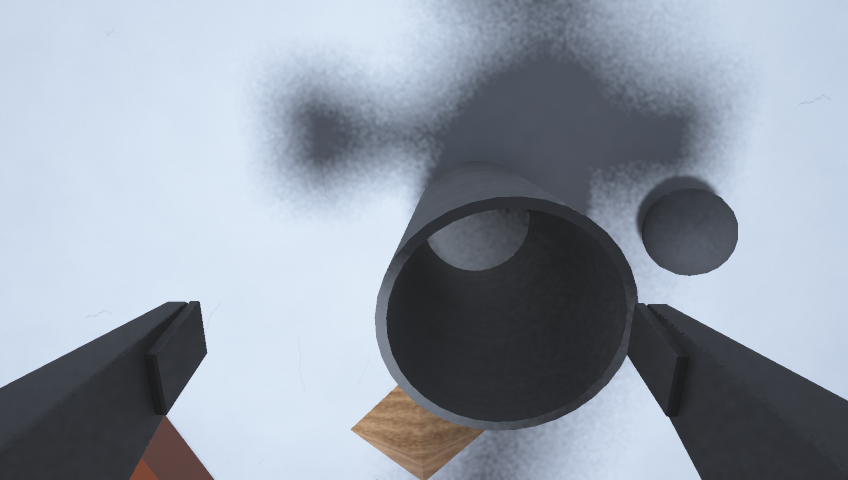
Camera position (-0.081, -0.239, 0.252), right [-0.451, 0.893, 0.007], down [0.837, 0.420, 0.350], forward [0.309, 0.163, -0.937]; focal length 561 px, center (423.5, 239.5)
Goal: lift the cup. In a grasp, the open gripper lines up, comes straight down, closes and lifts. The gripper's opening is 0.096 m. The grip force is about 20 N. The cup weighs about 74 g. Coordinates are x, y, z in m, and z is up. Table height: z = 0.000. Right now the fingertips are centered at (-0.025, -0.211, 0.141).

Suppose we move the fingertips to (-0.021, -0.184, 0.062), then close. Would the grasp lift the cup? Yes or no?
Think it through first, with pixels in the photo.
Open fingertips: (351, 258) and (613, 259)
Their height above the table: 0.062 m
Way in: clear.
The fingers overlap it by 0.038 m from their tips.
Width at the pads: 0.075 m
Once gripped, the pads press on it head-on.
Weight: about 74 g
Center of mass: (487, 257), 0.005 m horizontally from the middle of where it's gripped
The pads can hold that.
Answer: Yes
